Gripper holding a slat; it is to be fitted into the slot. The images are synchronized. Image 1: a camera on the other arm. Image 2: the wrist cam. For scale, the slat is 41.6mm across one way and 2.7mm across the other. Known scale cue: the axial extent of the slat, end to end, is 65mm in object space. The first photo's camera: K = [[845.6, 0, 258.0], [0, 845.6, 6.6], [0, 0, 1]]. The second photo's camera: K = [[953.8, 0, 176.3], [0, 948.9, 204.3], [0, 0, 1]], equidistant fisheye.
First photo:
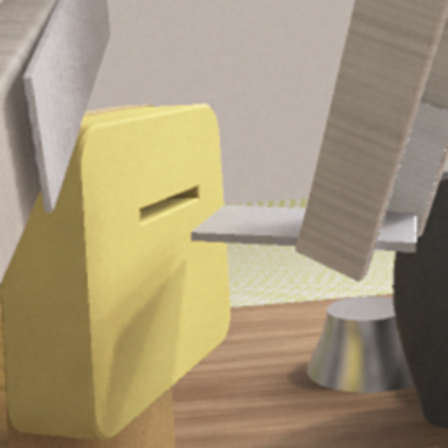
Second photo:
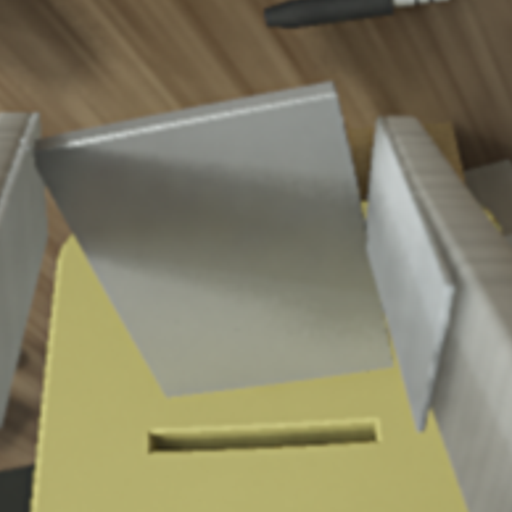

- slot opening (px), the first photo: (171, 203)
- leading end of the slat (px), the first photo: (208, 221)
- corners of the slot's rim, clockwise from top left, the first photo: (140, 210), (198, 186), (199, 198), (141, 223)
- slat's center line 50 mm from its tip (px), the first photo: (367, 228)
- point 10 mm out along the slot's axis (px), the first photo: (199, 203)
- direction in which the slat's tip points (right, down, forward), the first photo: [-0.98, 0.01, 0.19]
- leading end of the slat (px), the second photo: (278, 377)
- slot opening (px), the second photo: (263, 436)
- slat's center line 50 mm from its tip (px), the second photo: (205, 192)
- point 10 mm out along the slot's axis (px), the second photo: (260, 414)
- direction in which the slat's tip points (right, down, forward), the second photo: [0.28, 0.66, 0.70]
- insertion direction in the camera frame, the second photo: [0.13, 0.62, 0.77]
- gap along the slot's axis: 14.0 mm
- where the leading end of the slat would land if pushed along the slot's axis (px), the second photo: (281, 411)
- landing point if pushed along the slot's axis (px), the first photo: (168, 221)

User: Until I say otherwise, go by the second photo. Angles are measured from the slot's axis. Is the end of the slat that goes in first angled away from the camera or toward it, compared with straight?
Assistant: toward

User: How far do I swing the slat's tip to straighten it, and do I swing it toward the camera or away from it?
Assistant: 5°, away from the camera

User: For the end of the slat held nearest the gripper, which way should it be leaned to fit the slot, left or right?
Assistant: right

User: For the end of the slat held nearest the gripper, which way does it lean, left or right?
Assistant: left

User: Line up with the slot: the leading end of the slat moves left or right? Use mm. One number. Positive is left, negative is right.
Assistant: 3.8

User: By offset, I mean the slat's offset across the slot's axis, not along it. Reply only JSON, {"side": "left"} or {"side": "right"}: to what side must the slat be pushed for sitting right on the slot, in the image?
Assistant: {"side": "left"}

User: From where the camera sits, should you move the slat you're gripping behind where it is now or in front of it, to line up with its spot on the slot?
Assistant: In front

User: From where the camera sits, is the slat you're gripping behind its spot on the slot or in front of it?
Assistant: Behind
